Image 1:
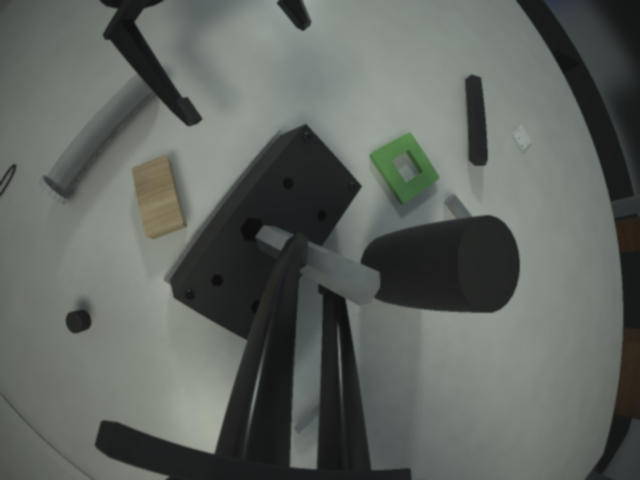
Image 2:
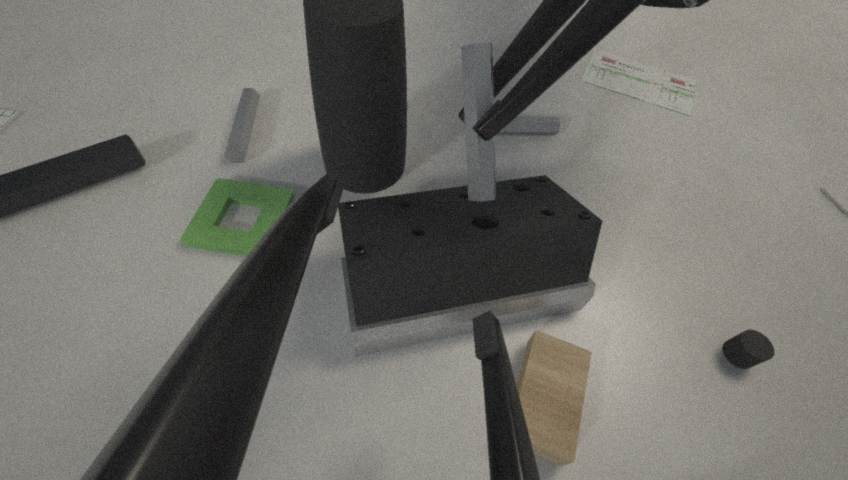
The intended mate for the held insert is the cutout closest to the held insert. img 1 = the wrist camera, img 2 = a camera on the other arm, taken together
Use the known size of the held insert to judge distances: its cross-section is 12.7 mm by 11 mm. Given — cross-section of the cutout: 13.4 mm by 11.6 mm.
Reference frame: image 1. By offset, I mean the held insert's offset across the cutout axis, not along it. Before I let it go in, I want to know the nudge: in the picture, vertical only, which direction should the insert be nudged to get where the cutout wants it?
Up

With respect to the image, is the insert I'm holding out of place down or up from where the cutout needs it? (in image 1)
down

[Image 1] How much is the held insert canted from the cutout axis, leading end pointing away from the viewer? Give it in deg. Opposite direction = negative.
-14

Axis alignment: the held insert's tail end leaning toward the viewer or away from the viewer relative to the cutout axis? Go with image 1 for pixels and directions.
Away

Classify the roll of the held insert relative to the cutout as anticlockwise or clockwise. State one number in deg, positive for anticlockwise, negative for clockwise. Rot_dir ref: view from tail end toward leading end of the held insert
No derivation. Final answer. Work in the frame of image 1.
0

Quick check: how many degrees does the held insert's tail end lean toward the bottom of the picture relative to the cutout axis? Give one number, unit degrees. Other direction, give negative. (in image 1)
5

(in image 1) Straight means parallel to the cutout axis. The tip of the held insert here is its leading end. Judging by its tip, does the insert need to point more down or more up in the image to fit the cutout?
down

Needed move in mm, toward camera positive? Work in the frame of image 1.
4.3 mm
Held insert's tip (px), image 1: [266, 237]
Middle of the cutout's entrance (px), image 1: [253, 230]
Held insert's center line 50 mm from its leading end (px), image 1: [347, 277]
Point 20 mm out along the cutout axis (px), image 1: [268, 234]
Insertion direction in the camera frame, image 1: [-0.53, -0.13, 0.84]
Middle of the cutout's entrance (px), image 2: [485, 222]
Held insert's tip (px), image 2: [482, 198]
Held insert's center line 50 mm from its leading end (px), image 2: [477, 72]
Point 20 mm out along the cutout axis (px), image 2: [488, 179]
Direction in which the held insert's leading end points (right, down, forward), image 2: [0.08, 0.94, 0.32]
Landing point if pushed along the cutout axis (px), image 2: [481, 217]
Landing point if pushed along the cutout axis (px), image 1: [259, 235]
